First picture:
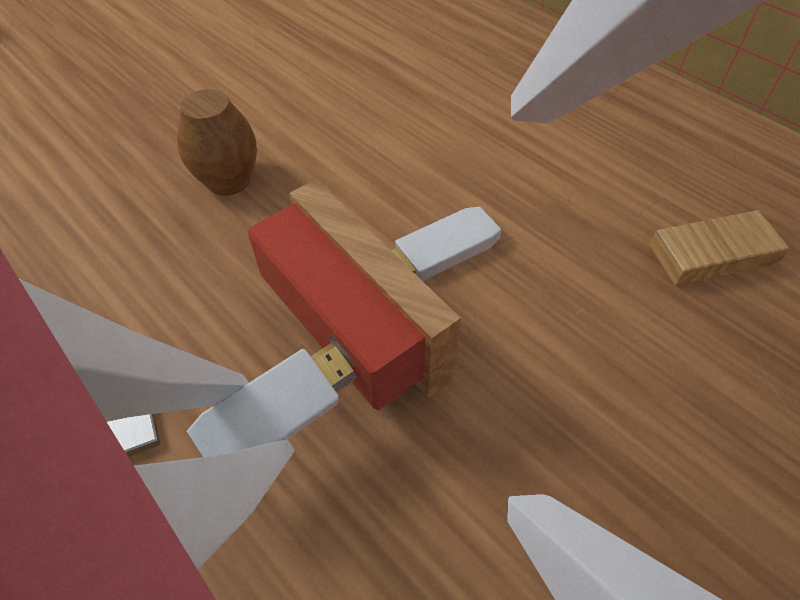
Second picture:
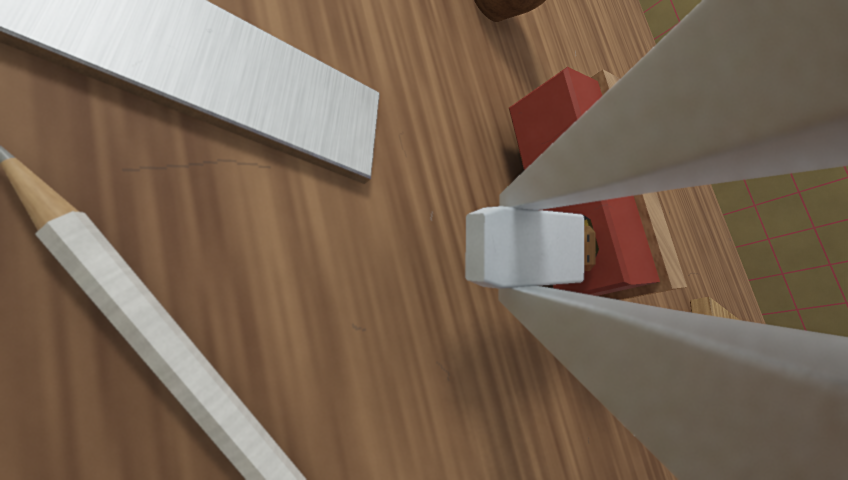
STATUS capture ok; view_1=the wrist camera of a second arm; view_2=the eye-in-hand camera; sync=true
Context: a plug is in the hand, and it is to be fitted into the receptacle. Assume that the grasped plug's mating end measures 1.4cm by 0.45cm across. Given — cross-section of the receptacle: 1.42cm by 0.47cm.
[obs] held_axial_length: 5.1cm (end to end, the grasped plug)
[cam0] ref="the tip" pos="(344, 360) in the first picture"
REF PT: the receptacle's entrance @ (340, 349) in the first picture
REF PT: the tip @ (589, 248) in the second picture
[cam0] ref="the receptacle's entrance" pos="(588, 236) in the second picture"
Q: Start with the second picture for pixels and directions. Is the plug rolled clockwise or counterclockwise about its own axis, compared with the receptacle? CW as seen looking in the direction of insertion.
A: Clockwise
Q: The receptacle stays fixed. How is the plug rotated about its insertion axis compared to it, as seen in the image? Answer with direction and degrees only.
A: clockwise 17 degrees
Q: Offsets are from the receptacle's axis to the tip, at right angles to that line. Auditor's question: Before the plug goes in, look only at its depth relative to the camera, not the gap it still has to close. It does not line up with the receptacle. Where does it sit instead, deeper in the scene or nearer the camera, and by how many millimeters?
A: Nearer the camera, 1 mm
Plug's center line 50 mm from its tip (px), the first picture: (204, 453)
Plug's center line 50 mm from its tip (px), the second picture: (477, 247)
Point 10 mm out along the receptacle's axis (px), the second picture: (570, 235)
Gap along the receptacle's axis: 1 mm
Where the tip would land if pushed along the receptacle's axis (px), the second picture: (591, 248)
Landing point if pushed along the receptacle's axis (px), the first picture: (348, 357)
